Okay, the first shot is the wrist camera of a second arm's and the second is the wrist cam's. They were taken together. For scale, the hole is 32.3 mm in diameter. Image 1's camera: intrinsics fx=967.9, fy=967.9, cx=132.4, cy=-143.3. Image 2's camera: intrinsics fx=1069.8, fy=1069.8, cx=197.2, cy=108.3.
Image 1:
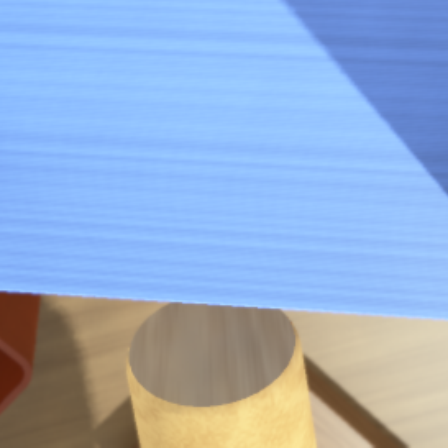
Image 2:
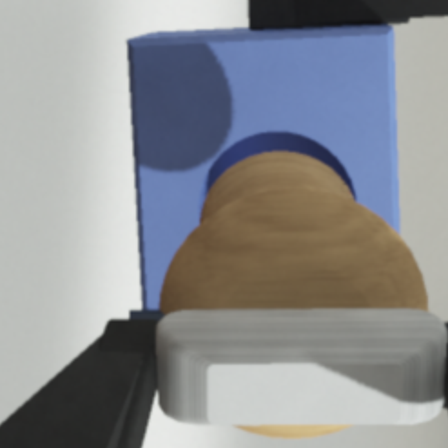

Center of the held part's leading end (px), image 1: [211, 343]
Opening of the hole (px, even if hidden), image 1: [231, 201]
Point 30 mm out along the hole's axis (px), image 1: [227, 364]
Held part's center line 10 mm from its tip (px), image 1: [220, 398]
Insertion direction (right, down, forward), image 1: [0.00, -0.97, -0.25]
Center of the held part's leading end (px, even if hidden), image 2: [278, 224]
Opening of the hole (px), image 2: [277, 209]
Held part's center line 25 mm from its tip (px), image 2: [287, 284]
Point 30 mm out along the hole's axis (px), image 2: [276, 243]
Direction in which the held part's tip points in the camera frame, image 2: [0.01, -0.27, 0.96]
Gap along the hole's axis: 26.0 mm
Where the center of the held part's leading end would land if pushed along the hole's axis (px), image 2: [278, 196]
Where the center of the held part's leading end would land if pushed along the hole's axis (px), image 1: [214, 201]

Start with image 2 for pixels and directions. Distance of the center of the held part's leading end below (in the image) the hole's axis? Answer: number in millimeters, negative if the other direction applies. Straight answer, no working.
-2.7

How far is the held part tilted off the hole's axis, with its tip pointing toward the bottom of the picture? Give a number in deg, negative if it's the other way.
-10
